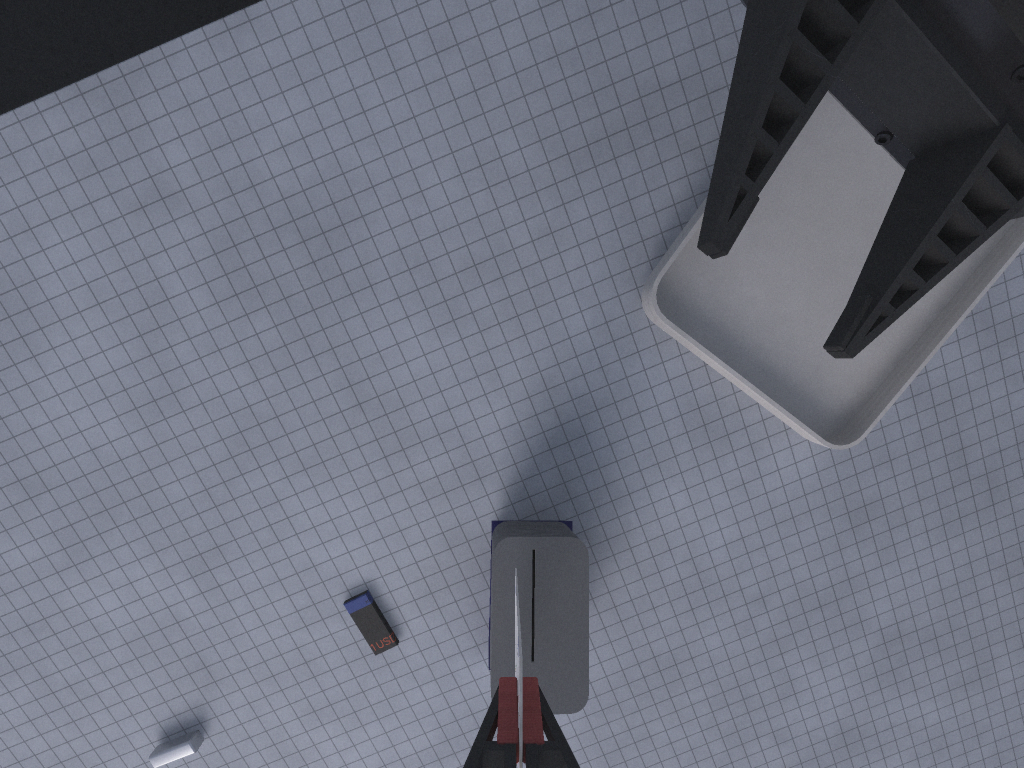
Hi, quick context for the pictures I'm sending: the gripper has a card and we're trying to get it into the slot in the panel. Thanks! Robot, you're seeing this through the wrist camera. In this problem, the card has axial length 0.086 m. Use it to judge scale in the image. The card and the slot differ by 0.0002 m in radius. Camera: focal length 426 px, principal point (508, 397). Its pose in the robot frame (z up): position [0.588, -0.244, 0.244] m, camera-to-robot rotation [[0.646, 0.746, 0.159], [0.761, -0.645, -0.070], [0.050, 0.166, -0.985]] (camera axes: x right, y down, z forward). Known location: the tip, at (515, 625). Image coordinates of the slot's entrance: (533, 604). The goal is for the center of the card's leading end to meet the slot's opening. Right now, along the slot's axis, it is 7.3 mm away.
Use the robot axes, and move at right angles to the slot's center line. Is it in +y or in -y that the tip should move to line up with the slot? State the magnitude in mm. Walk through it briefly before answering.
Move right ≈ 10.7 mm, along [0.47, 0.88, -0.07]
Move away from the camera ≈ -4.3 mm, along [0.86, -0.44, 0.26]
y: 10.7 × 0.88 + -4.3 × -0.44 = 11.3 mm
Final answer: +y, 11.3 mm
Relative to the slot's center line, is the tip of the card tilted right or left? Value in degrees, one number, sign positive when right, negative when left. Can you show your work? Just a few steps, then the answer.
Tip at (515, 625)
50 mm back along its center line: (518, 684)
If it were straight, that would be at (525, 684)
The difference has a component of 7.6 px left
At about 2.73 px/mm, that's 7.6 / 2.73 = 2.8 mm
Its tail end leans asin(2.8 / 50) = 3° that way, so its tip points right
Final answer: 3
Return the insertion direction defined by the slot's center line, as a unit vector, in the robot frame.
[0.20, -0.18, -0.96]
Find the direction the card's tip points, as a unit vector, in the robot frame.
[0.23, -0.13, -0.96]
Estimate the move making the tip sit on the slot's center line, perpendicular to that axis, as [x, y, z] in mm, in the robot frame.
[1.4, 11.3, -1.8]
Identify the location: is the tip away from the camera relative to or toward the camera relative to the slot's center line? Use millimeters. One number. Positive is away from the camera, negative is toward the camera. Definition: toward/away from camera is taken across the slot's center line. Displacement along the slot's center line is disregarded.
4.3
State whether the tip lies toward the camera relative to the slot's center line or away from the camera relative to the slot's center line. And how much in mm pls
away, 4.3 mm
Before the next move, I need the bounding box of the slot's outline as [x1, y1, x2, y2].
[531, 551, 535, 659]
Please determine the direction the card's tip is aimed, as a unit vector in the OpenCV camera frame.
[0.00, 0.10, 1.00]
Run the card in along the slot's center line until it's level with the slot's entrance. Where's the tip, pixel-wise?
(514, 619)
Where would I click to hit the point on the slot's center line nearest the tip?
(535, 610)
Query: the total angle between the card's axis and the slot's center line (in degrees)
3 degrees
